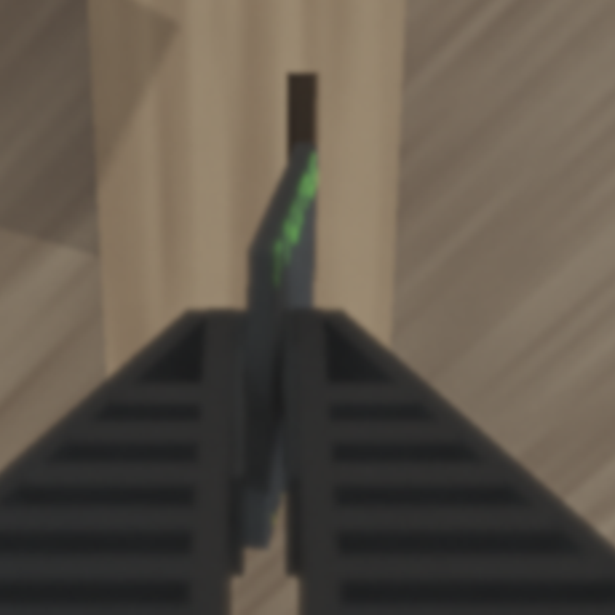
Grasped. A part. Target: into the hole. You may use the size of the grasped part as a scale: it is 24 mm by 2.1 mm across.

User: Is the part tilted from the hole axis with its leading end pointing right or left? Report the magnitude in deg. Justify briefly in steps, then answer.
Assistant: Leading end at [303, 268]
30 mm back along its center line: [261, 393]
If it were straight, that would be at [310, 502]
The difference has a component of 46.1 px left
At about 12.82 px/mm, that's 46.1 / 12.82 = 3.6 mm
Its back end leans asin(3.6 / 30) = 7° that way, so its leading end points right
Final answer: Right, 7 deg
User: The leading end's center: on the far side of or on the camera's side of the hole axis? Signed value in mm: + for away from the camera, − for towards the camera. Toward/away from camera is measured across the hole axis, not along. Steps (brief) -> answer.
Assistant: Leading end at [303, 268], hole at [301, 179]
Gap along the axis ≈ 15.7 mm
Pushed straight in, it lands at [301, 171]
Its miss has a component of 7.5 px towards the camera
Scale that way ≈ 8.24 px/mm
Offset = 7.5 / 8.24 = 0.9 mm
Final answer: -0.9
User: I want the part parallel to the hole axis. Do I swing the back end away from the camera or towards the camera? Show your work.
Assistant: If it were straight, the part would be seen about 38° from end-on
It's seen about 20° from end-on
Its back end leans 38 - 20 = 18° towards the camera, so its leading end points away from the camera
Final answer: Away
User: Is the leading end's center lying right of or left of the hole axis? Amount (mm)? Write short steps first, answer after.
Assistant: Leading end at [303, 268], hole at [301, 179]
Gap along the axis ≈ 15.7 mm
Pushed straight in, it lands at [301, 171]
Its miss has a component of 0.2 px right
Scale that way ≈ 9.97 px/mm
Offset = 0.2 / 9.97 = 0.0 mm
Final answer: 0.0 mm
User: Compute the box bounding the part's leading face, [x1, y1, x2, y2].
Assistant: [289, 142, 318, 391]
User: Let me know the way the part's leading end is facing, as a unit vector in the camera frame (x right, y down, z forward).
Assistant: [0.13, -0.17, 0.98]
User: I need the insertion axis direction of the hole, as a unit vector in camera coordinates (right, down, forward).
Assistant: [0.00, -0.48, 0.88]
